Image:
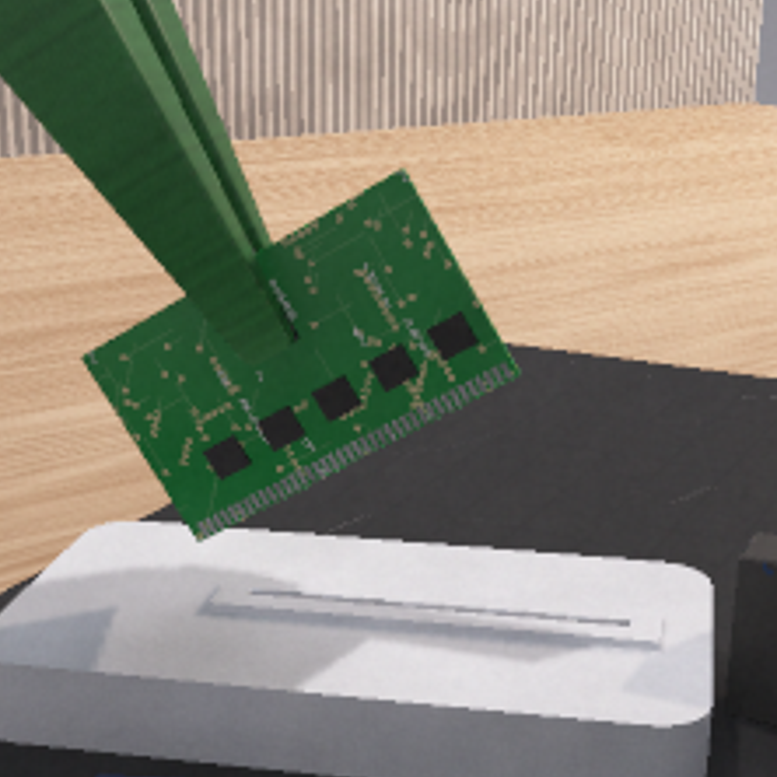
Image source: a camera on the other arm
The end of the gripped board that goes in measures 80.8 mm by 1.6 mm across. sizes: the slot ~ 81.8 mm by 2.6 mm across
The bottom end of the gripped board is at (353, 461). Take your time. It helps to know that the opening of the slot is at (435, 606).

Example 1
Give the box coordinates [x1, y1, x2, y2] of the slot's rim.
[251, 588, 625, 625]
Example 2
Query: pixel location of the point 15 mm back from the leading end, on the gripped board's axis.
(317, 400)
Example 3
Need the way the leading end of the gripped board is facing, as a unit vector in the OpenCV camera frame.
[0.50, 0.84, 0.22]
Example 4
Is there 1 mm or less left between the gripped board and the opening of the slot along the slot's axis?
no
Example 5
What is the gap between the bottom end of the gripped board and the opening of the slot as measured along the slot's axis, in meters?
0.0296
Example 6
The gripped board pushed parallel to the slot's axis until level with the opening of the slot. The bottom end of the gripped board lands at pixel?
(353, 590)
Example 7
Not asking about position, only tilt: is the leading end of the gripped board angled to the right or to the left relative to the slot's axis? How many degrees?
31° right
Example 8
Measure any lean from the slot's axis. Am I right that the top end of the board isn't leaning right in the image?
Yes
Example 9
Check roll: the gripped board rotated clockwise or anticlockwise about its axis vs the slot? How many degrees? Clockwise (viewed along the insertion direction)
0°
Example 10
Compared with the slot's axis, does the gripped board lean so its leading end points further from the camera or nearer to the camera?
nearer
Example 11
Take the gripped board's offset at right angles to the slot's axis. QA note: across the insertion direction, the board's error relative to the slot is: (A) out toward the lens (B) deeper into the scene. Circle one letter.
B
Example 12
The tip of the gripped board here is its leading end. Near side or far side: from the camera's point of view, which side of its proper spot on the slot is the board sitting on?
Far side
